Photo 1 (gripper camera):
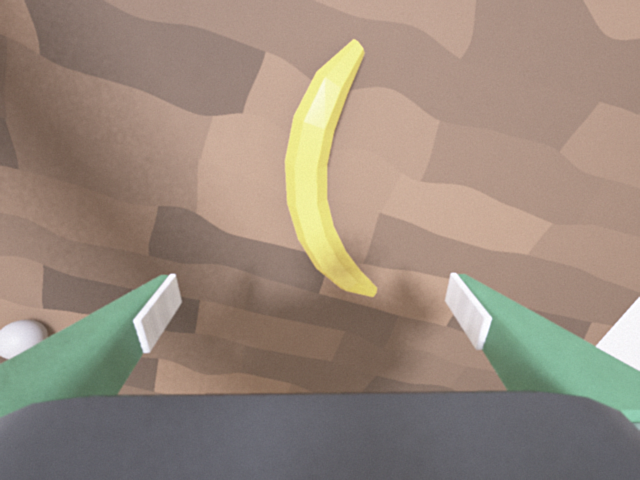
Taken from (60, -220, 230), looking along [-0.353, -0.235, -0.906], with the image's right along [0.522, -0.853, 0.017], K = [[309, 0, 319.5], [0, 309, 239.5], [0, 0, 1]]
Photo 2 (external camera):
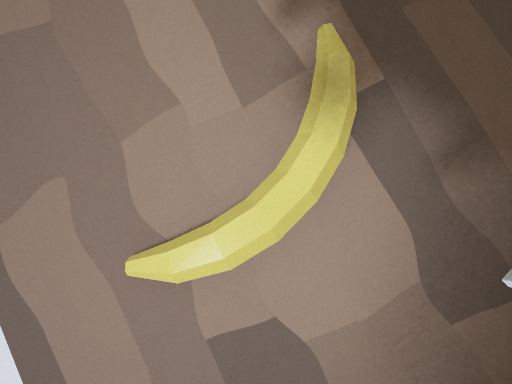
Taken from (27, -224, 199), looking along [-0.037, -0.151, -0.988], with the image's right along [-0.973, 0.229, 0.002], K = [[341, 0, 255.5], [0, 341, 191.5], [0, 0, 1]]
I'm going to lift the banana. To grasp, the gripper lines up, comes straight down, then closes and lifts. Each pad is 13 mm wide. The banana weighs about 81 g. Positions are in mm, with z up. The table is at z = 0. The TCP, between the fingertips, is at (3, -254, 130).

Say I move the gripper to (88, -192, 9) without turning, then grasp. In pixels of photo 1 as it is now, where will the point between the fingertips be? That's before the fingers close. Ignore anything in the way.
(298, 23)

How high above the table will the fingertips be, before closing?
9 mm

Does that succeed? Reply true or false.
false
